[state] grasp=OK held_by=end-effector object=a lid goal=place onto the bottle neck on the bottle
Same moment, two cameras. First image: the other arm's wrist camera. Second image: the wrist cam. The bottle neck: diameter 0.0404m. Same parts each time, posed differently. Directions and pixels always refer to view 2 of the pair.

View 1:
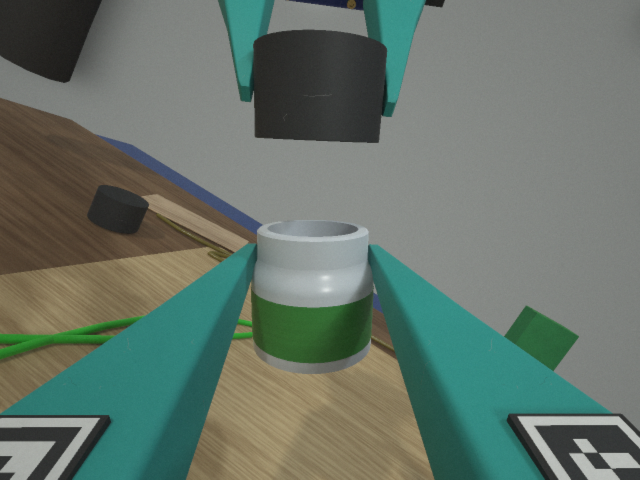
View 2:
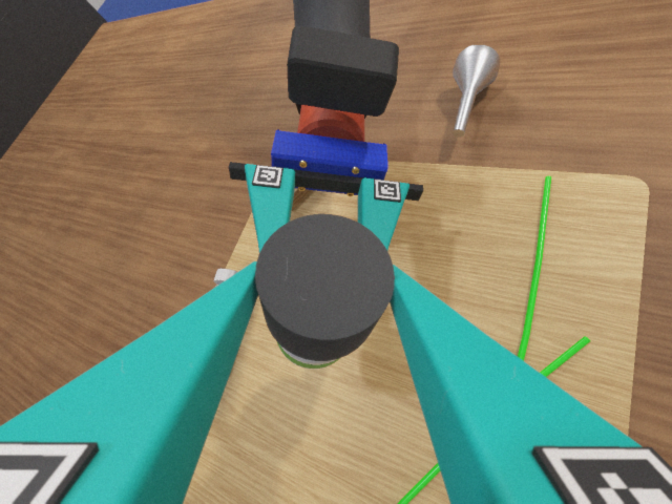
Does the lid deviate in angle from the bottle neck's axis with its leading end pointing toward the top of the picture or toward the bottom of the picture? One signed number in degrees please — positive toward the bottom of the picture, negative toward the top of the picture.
5
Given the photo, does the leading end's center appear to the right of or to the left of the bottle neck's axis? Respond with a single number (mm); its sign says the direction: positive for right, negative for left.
-1.5
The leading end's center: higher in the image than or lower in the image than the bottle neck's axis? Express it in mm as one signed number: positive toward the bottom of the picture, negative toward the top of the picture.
5.5
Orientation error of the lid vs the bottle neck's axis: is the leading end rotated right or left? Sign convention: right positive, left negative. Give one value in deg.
1
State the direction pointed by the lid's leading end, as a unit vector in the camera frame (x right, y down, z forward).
[-0.09, 0.49, 0.87]

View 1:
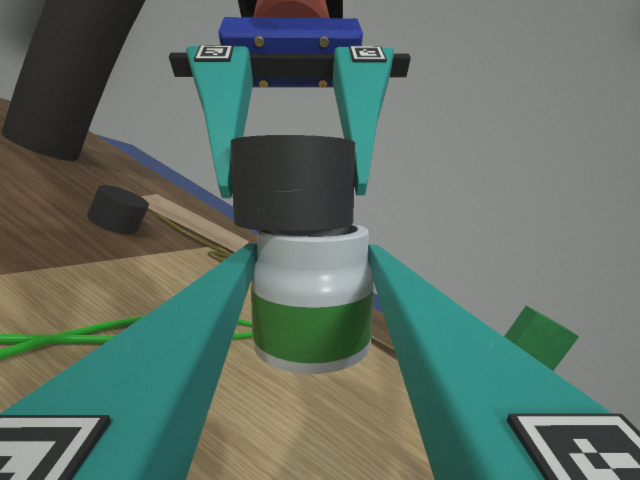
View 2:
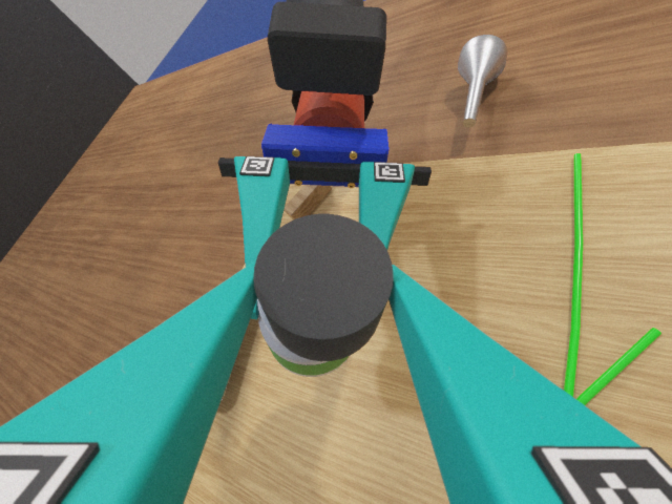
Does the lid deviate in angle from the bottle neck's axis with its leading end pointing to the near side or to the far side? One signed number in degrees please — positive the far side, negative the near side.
2
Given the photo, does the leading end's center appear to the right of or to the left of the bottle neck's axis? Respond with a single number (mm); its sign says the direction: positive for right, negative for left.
6.3
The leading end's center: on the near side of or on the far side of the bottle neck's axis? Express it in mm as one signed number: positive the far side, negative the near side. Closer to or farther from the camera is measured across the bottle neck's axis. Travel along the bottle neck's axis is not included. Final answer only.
-5.4
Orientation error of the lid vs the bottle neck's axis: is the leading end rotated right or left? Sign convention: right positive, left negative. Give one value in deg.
0
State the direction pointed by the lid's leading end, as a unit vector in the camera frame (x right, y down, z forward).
[-0.02, 0.50, 0.87]

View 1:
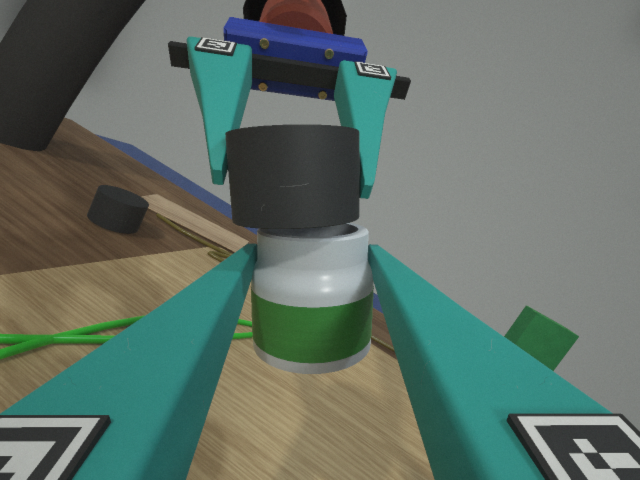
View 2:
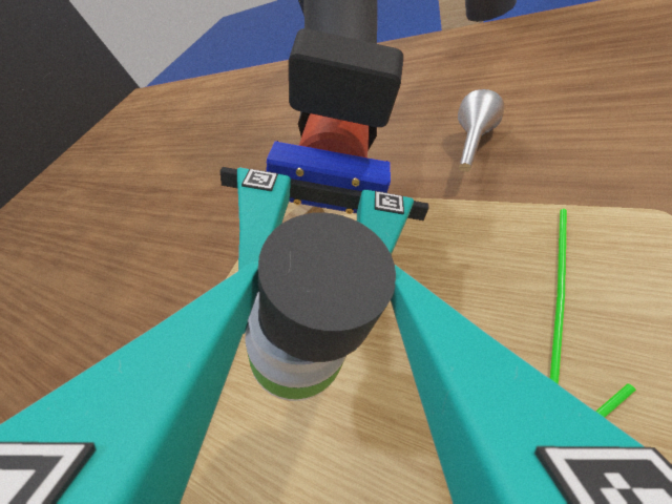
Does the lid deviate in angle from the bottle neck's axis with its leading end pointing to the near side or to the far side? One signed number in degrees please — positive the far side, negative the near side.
0
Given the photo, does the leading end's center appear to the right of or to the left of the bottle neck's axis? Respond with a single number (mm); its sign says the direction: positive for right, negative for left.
5.9
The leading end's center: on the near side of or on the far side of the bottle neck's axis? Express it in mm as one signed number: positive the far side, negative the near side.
2.3
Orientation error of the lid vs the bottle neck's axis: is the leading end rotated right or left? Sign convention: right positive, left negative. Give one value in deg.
-2
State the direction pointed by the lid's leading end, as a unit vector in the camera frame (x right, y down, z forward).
[-0.17, 0.57, 0.81]
